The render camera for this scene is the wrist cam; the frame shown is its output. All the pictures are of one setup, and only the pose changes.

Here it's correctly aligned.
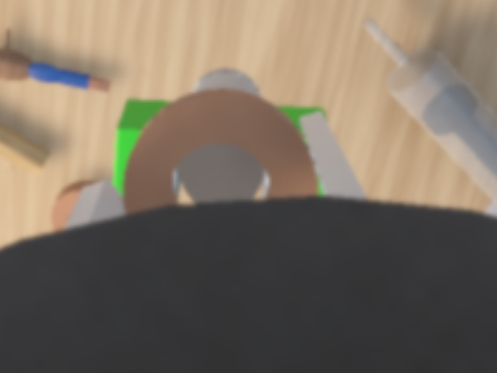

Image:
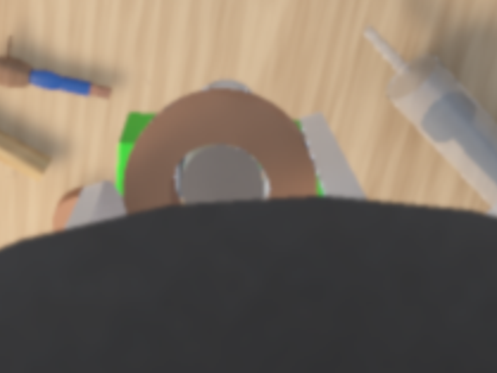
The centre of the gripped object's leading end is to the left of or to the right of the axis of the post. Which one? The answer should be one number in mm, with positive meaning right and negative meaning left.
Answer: 0.2
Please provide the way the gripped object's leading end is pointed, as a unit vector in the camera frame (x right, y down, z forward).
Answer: [0.09, -0.13, 0.99]
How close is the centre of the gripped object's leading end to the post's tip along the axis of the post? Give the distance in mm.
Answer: Unclear from nearly end-on: about 0 to 18 mm. A side view would help.

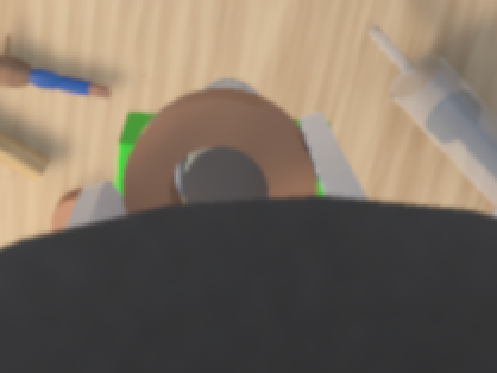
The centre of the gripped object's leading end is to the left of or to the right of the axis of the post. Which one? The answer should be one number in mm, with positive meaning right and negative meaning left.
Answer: -0.3
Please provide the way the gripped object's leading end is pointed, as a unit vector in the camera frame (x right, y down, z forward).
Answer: [0.11, -0.19, 0.97]
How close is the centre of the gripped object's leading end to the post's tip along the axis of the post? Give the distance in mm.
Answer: Unclear from nearly end-on: about 0 to 12 mm. A side view would help.
